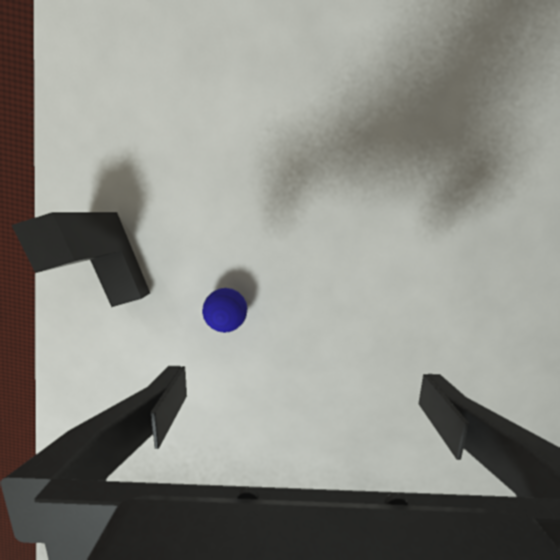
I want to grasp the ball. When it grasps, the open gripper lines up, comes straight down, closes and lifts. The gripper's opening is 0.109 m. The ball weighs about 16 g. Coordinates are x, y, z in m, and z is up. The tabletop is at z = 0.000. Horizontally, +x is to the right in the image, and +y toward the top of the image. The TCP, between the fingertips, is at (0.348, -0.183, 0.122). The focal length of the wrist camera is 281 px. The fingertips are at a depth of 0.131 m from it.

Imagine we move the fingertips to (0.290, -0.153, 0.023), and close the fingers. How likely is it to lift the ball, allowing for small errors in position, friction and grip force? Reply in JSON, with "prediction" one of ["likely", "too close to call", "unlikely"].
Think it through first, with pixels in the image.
Open fingertips: (153, 274) and (290, 277)
Their height above the table: 0.023 m
Way in: clear.
Between the pads: nothing. They close 0.004 m to the side of it.
Answer: {"prediction": "unlikely"}
